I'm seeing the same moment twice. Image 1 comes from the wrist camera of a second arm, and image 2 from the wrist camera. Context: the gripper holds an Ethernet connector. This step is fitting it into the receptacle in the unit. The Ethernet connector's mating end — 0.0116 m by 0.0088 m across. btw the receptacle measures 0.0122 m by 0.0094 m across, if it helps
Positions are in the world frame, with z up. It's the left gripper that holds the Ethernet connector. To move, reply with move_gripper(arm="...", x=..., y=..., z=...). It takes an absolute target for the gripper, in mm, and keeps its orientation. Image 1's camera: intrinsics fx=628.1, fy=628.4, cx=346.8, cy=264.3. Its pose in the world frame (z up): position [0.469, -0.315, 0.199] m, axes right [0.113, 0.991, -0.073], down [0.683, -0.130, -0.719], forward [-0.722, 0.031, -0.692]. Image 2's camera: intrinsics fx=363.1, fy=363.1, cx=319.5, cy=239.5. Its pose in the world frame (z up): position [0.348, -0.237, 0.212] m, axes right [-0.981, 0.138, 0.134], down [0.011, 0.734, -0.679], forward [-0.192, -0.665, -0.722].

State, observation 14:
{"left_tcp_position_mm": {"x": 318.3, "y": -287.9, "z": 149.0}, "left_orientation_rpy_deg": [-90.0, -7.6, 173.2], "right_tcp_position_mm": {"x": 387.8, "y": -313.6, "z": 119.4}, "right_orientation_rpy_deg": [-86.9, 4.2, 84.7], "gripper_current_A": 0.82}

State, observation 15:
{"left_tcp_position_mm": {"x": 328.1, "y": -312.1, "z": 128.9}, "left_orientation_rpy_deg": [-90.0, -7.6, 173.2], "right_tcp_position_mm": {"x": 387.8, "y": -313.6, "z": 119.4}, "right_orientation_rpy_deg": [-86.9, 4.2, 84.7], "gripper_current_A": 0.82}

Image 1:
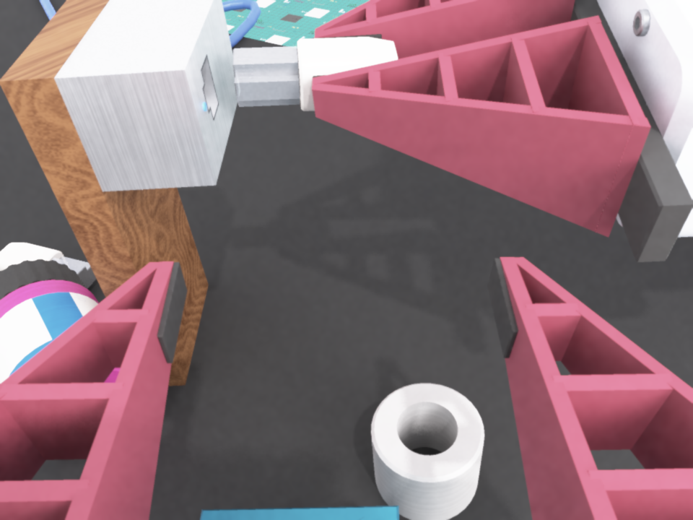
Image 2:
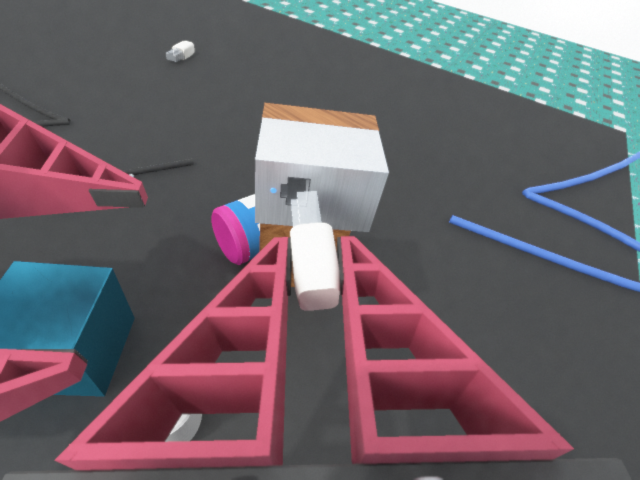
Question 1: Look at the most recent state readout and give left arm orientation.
[-90.0, -7.6, 173.2]
